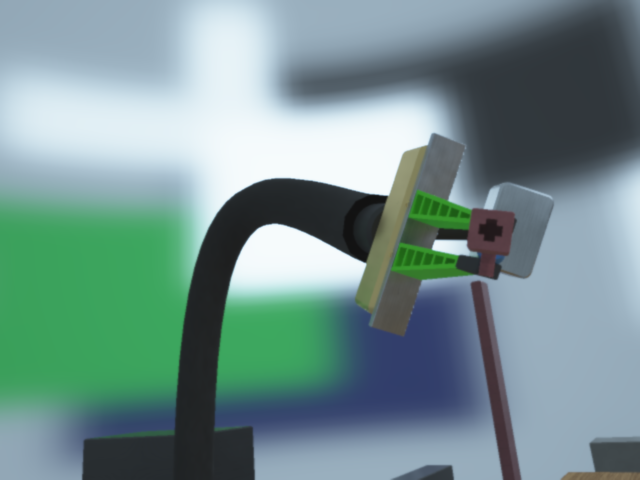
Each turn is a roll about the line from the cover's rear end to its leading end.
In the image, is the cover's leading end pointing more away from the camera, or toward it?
Toward

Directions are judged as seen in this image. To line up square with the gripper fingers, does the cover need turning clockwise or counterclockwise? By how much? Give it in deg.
Clockwise, 10 deg

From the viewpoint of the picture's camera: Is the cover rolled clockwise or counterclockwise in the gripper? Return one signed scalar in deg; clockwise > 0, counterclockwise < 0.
-10
